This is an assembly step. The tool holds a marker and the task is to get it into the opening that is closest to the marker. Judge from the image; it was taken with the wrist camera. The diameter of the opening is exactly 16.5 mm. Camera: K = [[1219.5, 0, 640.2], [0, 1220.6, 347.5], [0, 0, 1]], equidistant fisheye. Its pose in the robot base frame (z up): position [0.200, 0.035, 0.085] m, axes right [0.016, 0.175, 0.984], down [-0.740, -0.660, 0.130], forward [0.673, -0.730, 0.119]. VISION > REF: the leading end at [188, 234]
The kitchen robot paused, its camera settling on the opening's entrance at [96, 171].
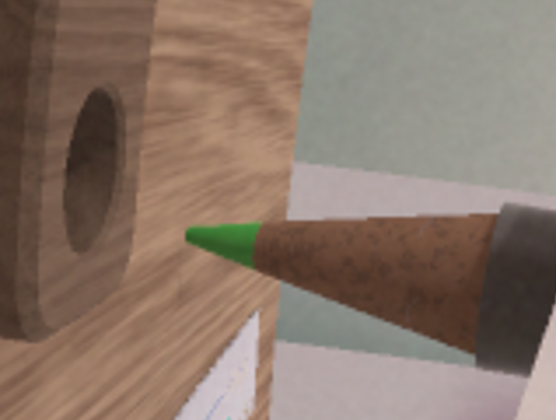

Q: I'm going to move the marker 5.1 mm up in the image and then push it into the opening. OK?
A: No. Swing the marker's back end 5° farther from the camera, pivoting on its leading end. Then make that move, and push it straight in.
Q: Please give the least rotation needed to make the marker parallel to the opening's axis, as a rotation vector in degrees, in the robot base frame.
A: [2, 5, 0]
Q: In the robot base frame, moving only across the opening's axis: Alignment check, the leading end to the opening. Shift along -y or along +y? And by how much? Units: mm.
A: 3.4 mm +y
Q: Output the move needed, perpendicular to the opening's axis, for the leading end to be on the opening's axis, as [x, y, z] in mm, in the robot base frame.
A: [3.8, 3.4, 0.0]
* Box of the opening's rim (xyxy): [66, 88, 124, 254]
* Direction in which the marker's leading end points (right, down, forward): [-0.98, -0.17, -0.04]
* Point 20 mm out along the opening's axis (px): [288, 194]
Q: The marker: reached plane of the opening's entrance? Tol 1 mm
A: No
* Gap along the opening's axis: 10.5 mm
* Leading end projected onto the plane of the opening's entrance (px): [89, 222]
